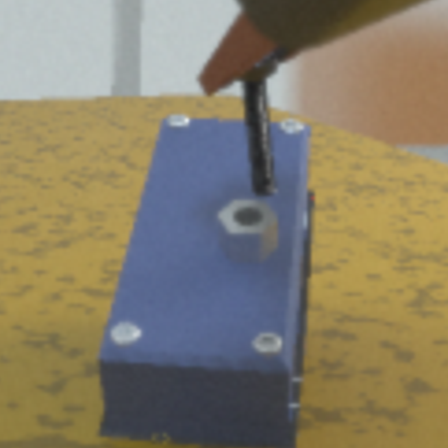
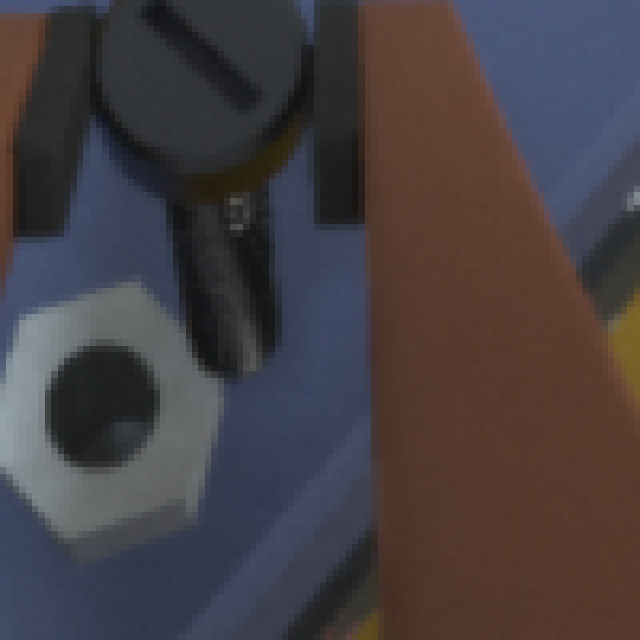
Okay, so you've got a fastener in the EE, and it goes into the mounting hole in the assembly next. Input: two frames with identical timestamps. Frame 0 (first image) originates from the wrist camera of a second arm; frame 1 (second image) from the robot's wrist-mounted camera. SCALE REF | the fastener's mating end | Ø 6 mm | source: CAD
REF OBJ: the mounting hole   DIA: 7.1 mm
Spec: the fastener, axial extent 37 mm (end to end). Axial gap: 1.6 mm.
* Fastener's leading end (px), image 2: (233, 330)
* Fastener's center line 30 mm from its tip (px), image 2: (207, 115)
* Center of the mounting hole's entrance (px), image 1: (247, 216)
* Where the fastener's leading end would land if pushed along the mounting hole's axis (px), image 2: (234, 337)
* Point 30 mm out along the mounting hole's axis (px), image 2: (53, 274)

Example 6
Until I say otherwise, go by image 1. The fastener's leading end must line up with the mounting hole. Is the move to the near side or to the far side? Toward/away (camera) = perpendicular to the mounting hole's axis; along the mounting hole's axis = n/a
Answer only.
Near side

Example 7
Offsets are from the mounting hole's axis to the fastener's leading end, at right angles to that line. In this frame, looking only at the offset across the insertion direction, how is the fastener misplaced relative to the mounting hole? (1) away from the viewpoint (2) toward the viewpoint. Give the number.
1

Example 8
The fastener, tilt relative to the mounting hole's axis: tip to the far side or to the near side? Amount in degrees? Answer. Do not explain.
Near side, 5°

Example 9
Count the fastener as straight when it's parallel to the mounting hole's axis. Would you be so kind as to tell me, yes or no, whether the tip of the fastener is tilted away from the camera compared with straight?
No
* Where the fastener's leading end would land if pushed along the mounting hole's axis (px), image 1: (264, 196)
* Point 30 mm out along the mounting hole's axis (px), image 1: (247, 110)
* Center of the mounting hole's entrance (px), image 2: (101, 405)

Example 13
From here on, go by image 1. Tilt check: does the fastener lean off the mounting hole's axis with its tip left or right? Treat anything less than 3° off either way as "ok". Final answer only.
Right
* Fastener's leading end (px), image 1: (264, 191)
